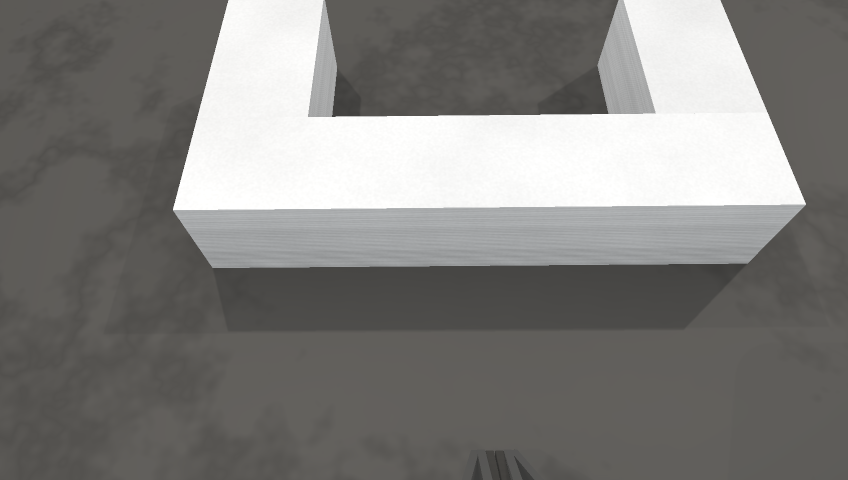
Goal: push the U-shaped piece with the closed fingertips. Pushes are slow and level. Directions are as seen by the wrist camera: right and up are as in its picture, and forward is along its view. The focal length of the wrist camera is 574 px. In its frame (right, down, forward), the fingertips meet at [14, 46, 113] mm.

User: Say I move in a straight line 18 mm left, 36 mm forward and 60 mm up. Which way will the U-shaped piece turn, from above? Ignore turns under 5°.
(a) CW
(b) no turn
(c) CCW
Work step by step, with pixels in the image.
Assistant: The push goes from [493, 470] to [406, 184].
In the image, it goes mostly up.
The center of mass is at [477, 147]. Projected to the push's height, it's at [476, 158].
The push's line passes left of the center of mass.
Pushing up, left of the center of mass, turns it clockwise.
Answer: a
